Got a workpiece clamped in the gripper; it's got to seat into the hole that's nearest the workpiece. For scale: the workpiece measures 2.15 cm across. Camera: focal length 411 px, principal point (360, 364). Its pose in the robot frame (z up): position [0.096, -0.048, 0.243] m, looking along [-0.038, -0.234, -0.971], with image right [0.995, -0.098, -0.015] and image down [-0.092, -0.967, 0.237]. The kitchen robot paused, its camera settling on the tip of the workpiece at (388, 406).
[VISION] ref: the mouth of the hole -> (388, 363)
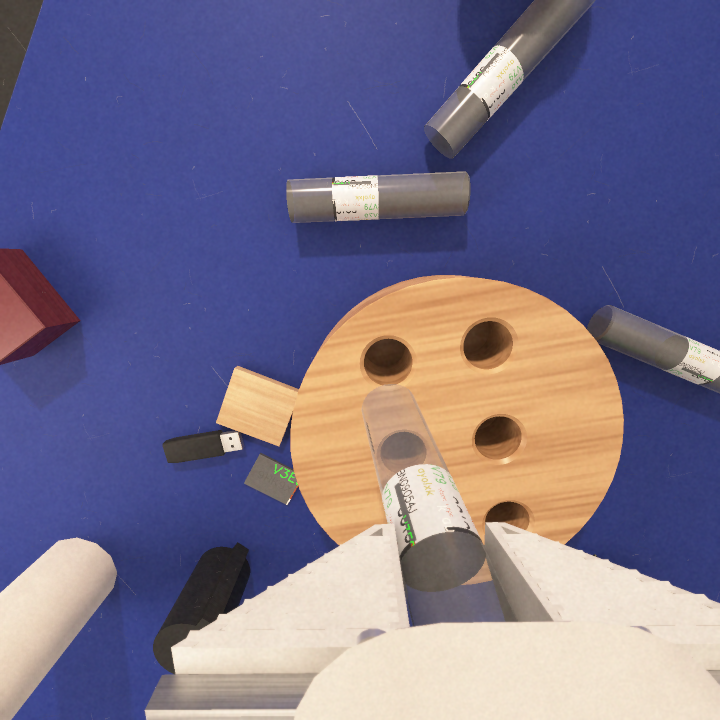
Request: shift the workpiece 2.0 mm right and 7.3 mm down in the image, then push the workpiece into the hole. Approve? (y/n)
No. That move goes the wrong way. Swing the workpiece's rear end 8.2° left and 13.5° up in the image, pivoting on its leading end. Shift the workpiece 2.0 mm right and 7.3 mm up in the image. Then push it straight in.

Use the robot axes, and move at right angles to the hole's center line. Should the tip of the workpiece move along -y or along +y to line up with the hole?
+y

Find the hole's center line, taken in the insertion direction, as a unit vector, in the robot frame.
[0.00, 0.00, -1.00]

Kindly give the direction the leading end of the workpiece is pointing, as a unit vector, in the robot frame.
[-0.12, 0.25, -0.96]
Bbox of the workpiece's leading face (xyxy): [364, 385, 412, 426]
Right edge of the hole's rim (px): (412, 363)
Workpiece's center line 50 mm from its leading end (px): (421, 502)
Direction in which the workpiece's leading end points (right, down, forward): [-0.13, -0.46, 0.88]

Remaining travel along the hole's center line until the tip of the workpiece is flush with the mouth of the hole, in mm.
Can't tell exactly from nearly end-on: roughly 37 to 58 mm. A side view would help.
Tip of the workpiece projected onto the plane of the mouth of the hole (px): (384, 378)
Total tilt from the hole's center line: 15.9°
